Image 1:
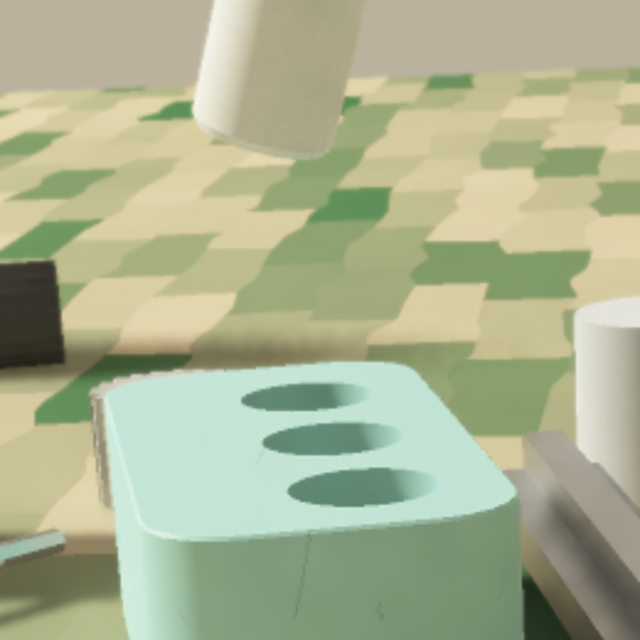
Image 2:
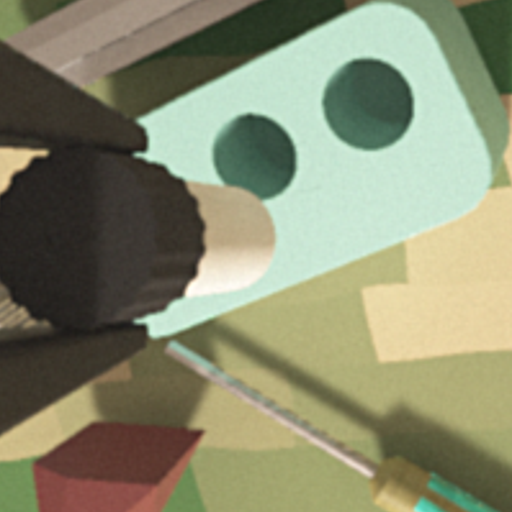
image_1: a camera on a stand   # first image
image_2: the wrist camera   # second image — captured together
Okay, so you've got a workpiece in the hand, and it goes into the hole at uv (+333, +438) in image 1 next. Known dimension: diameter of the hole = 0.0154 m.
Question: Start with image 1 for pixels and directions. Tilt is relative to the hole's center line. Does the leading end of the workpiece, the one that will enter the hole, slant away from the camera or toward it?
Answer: away
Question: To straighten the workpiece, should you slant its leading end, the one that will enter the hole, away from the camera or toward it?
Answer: toward
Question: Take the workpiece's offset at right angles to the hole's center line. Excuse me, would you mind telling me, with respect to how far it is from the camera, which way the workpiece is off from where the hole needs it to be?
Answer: Too near the camera
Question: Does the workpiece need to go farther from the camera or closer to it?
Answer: Farther from the camera, by 5.9 mm.
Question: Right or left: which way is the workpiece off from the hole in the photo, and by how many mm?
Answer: Left, 5.6 mm
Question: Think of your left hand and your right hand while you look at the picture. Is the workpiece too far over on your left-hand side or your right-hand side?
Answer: It's too far over on the left-hand side.
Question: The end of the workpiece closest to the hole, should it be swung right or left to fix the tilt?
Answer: It should be swung right.
